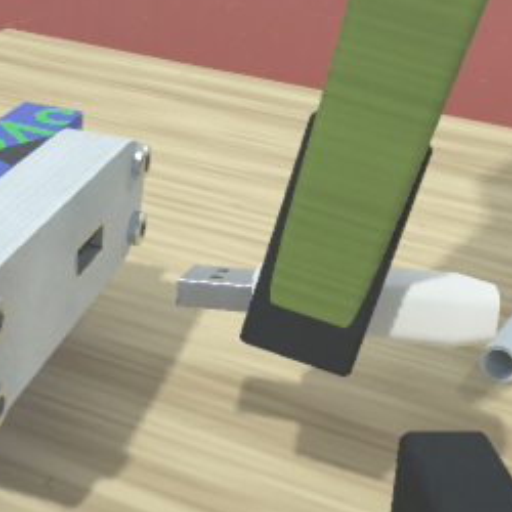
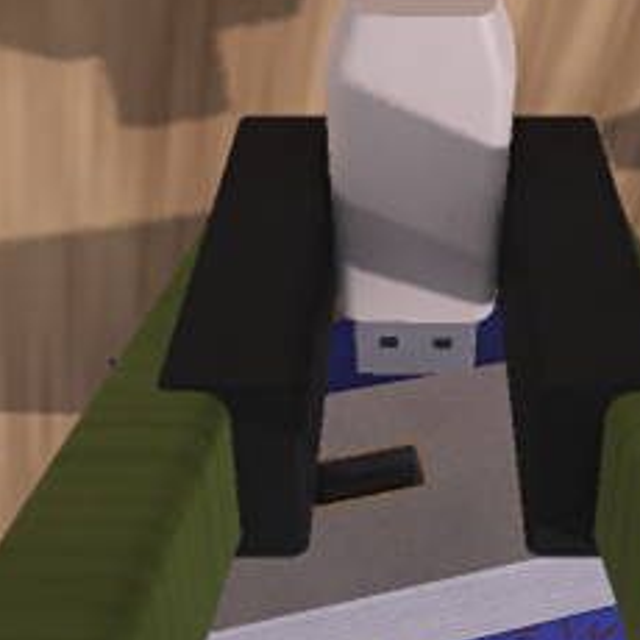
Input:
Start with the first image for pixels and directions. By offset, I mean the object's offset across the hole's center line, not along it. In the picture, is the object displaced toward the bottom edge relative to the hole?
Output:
Yes
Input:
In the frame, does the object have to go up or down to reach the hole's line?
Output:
It has to go up in the frame.
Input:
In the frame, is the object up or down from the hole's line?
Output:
It's down from the line in the frame.
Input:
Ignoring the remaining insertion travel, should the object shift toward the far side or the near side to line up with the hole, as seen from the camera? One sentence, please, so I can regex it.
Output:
It should shift toward the far side.
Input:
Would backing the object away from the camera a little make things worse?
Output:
No
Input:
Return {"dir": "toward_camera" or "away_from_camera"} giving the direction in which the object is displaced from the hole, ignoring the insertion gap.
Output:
{"dir": "toward_camera"}
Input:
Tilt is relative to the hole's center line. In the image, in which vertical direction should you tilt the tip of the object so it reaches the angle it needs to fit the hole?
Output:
Up
